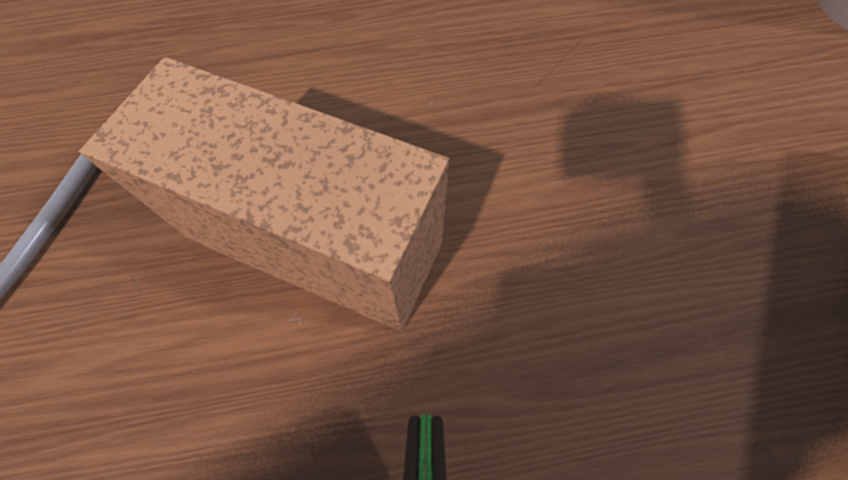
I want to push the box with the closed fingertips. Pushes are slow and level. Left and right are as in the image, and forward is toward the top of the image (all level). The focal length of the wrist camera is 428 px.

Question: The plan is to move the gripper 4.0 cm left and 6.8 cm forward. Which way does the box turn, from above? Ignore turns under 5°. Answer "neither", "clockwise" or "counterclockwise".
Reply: counterclockwise

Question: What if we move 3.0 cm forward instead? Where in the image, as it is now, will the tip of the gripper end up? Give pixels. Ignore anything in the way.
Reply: (425, 328)

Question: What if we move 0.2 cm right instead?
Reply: (433, 451)
